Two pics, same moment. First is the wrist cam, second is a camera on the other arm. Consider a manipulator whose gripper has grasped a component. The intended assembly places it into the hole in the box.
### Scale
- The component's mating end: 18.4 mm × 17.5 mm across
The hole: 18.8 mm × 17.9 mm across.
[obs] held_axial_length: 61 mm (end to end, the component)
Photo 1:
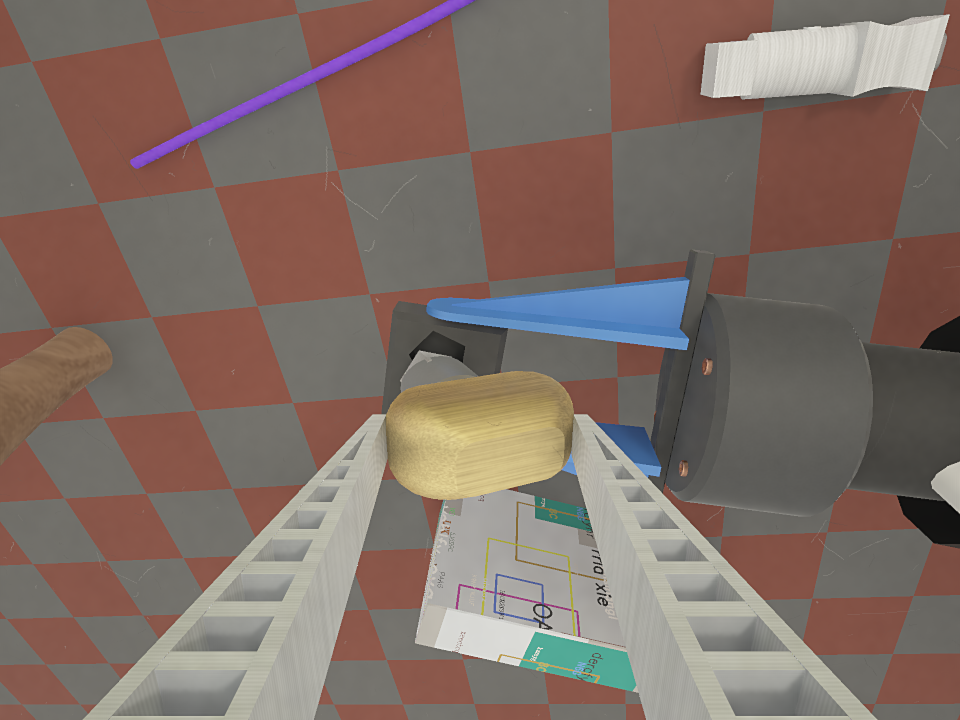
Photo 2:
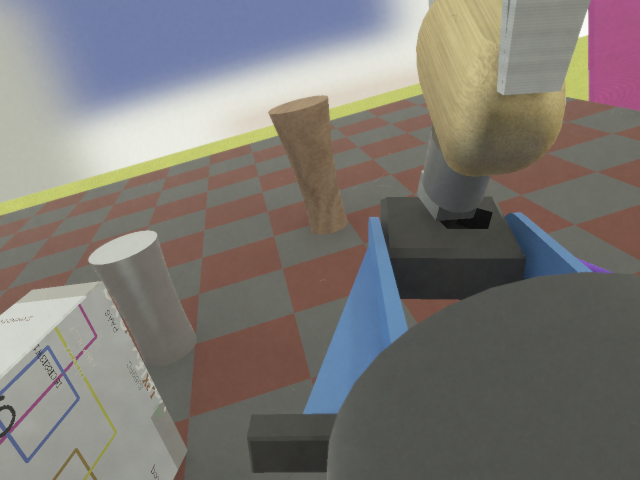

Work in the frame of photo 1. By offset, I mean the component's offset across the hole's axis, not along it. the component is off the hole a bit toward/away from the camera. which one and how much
away, 4.8 mm

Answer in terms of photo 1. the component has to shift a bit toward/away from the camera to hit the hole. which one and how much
toward, 4.8 mm

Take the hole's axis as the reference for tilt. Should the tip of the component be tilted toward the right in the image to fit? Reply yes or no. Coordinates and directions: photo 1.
yes

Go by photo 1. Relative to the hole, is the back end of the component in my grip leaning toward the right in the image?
Yes

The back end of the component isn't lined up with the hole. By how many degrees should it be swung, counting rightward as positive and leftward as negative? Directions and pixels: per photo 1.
-22.7°

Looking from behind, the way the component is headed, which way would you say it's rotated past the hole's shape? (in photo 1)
Counterclockwise.

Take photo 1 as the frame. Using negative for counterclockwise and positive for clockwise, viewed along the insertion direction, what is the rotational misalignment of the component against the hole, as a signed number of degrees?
-9.0°

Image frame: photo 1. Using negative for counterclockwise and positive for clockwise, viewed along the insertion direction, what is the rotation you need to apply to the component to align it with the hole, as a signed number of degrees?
+9.0°

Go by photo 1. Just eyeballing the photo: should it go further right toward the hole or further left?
It should go further right.

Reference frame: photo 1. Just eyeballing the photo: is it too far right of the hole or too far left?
It's too far left.

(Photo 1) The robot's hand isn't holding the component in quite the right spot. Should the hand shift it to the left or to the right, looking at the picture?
It should shift it to the right.

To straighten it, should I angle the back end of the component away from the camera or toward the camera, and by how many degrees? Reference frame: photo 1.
Away from the camera, 6.1 degrees

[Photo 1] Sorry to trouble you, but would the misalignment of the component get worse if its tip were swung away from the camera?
Yes
